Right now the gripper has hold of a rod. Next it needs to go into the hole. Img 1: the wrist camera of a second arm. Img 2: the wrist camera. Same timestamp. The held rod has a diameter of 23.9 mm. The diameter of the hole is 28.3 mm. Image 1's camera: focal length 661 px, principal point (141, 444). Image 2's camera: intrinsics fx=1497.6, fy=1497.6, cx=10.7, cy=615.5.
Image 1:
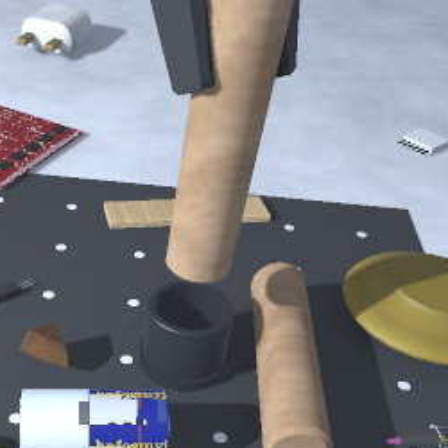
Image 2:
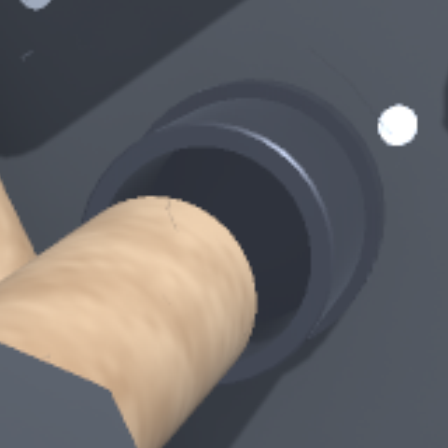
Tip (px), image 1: (197, 268)
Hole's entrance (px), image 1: (190, 306)
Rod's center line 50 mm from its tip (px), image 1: (223, 131)
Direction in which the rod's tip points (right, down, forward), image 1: [-0.11, 0.67, 0.74]
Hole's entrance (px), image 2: (201, 259)
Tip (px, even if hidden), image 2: (162, 294)
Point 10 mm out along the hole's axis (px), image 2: (180, 277)
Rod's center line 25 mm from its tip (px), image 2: (90, 358)
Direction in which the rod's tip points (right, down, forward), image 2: [0.39, -0.45, 0.81]
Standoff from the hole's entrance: 18 mm
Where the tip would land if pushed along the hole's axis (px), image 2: (200, 261)
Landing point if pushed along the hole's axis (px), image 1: (191, 306)
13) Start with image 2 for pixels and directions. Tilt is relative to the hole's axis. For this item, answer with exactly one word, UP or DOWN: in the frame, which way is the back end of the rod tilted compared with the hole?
DOWN
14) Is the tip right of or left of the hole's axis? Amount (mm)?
0 mm
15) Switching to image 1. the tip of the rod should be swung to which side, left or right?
right
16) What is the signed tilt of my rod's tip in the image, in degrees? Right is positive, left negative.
-2°
